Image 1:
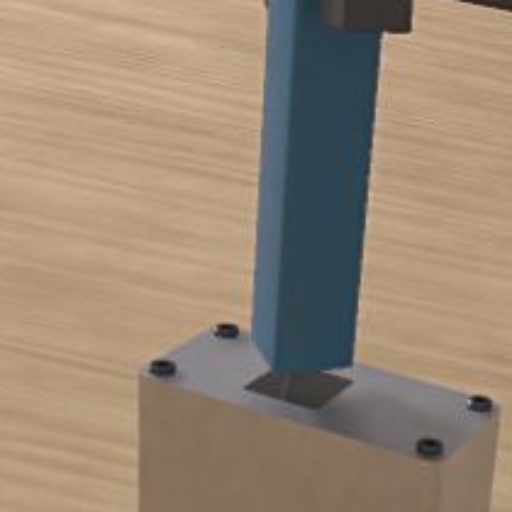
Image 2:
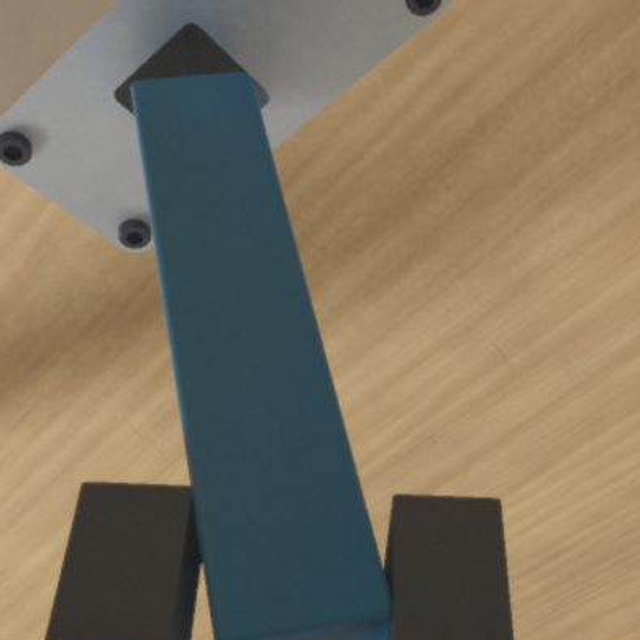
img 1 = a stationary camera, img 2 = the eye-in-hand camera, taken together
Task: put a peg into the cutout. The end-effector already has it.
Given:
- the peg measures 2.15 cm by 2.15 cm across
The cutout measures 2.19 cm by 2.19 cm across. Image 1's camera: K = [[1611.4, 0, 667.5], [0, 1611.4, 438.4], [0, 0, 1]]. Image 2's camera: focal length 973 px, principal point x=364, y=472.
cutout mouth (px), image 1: x=299, y=384
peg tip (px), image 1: x=301, y=353
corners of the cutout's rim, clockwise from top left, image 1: x=240, y=388, x=284, y=360, x=357, y=381, x=315, y=410
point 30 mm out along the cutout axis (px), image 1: x=305, y=279
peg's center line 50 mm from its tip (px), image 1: x=314, y=174
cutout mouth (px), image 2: x=193, y=96
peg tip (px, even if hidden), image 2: x=196, y=126
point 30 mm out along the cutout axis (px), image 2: x=202, y=199
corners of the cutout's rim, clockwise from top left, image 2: x=109, y=95, x=191, y=18, x=274, y=97, x=194, y=164
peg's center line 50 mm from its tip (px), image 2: x=236, y=321
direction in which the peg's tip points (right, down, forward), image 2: [-0.22, -0.81, 0.55]
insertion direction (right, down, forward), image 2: [-0.16, -0.81, 0.56]
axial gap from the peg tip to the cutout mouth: 9.2 mm
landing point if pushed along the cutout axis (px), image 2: x=193, y=96
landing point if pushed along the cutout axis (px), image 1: x=299, y=384

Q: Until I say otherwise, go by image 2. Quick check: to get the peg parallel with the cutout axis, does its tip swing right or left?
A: right

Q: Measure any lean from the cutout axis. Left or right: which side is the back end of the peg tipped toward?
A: Right

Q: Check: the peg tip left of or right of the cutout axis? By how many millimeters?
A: 0.0 mm

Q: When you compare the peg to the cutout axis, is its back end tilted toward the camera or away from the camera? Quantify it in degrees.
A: away, 0.6°

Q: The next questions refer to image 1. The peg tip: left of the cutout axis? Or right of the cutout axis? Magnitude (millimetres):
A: 0.0 mm

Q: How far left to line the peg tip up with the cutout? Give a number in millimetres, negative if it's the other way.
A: 0.0
